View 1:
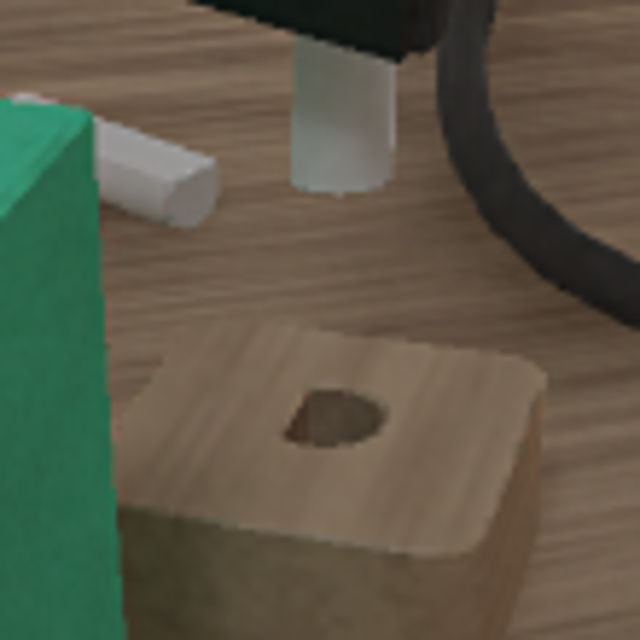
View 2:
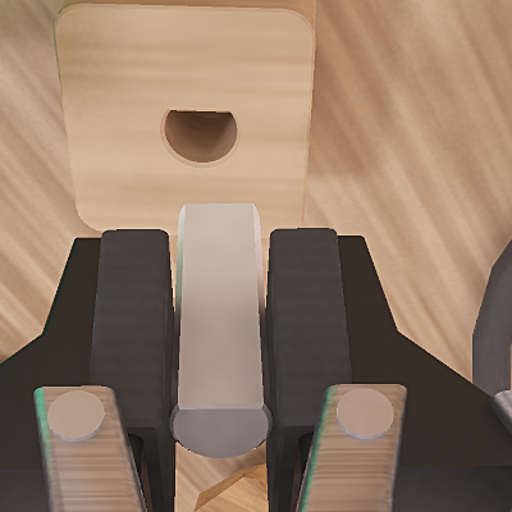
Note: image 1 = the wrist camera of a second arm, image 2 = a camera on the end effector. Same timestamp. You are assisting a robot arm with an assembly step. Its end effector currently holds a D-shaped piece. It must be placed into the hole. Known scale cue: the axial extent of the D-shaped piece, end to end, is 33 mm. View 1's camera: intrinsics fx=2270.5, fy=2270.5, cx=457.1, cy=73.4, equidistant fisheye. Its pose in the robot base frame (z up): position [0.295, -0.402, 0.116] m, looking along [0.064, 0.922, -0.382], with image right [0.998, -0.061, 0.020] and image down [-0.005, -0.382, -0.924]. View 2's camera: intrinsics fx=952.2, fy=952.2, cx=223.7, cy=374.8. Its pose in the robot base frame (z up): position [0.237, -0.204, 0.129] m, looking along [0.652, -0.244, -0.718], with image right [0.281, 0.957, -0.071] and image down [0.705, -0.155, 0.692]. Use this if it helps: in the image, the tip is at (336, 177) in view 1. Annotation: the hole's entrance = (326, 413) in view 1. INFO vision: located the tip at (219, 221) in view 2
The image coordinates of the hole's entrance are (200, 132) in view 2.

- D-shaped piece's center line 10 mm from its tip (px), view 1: (338, 63)
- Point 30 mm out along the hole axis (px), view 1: (324, 94)
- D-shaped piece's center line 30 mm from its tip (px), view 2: (220, 402)
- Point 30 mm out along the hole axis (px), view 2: (176, 269)
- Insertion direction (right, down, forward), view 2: [0.07, -0.69, 0.72]
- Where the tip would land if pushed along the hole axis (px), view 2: (230, 132)
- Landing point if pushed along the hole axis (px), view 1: (336, 390)
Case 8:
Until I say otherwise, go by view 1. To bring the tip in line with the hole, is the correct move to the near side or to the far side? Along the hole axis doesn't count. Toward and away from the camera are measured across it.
Near side
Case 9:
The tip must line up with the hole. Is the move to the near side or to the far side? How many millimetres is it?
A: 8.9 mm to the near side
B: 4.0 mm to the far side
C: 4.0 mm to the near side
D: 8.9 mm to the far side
C
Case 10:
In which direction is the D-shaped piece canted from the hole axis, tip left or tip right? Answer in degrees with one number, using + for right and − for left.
-1.0
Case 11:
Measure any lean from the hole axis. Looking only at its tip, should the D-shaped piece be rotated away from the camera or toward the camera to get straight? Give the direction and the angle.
Away from the camera, 4.4°
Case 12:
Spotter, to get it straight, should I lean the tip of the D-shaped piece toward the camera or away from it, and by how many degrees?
Away from the camera, 4.4°
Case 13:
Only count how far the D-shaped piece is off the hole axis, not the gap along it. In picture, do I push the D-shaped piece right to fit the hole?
No
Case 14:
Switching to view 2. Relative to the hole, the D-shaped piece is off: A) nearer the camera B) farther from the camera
A
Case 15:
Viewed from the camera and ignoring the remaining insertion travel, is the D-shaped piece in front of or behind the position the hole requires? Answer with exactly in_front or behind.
in_front
